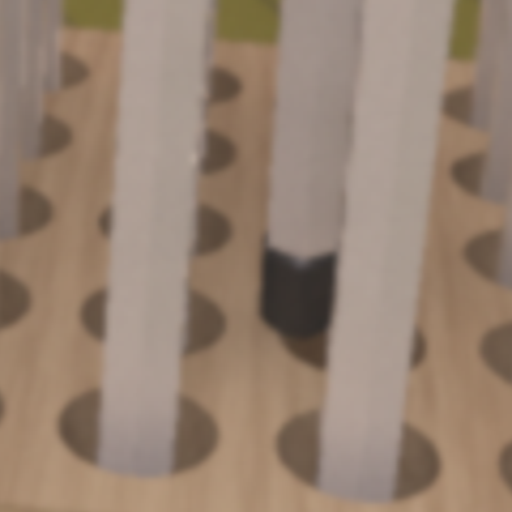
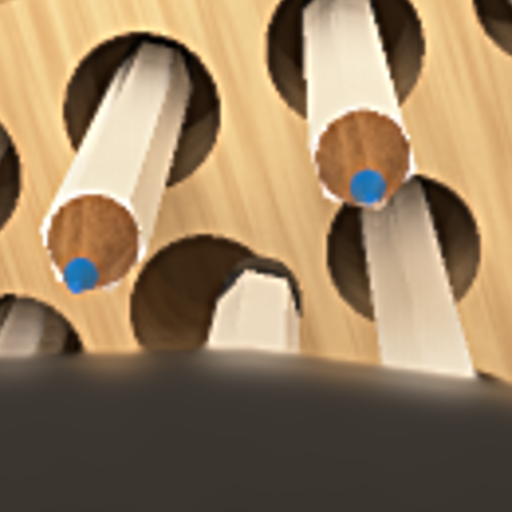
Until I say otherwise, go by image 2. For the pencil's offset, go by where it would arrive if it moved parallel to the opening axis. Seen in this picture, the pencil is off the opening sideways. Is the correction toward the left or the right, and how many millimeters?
Toward the left, 6 mm
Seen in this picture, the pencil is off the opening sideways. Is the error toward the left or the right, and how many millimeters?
Toward the right, 6 mm
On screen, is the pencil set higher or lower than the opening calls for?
higher
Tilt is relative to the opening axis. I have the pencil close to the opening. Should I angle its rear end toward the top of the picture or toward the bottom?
Bottom
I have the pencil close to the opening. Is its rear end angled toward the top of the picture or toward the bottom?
Top
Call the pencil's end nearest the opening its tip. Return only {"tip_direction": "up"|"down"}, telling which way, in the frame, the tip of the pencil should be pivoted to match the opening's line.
{"tip_direction": "up"}
